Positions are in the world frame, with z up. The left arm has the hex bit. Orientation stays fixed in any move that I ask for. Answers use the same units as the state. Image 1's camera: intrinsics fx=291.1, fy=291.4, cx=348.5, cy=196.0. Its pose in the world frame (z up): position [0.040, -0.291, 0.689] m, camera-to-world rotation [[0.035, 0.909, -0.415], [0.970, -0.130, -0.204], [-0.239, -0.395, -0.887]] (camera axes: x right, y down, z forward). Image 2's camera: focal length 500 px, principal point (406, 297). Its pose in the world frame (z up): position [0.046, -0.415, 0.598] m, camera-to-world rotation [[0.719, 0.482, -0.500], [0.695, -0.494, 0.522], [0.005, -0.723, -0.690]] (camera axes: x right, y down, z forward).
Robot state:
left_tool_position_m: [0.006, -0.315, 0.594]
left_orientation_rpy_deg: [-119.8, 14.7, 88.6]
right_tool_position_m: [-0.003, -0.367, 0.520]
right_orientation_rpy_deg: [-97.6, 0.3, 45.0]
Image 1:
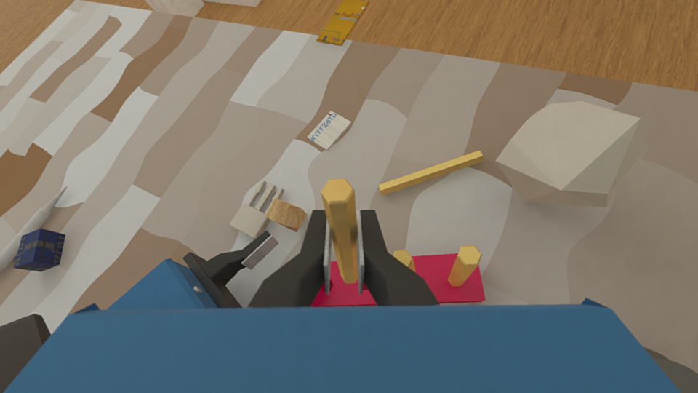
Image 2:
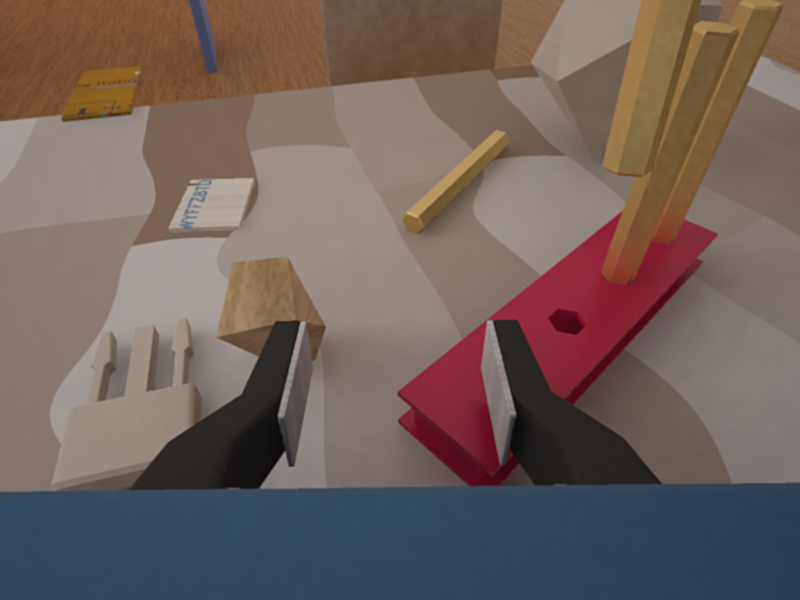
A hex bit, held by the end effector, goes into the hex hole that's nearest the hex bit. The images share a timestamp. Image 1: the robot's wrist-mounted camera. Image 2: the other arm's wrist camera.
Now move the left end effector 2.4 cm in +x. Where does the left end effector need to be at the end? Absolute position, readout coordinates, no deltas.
[0.030, -0.315, 0.594]
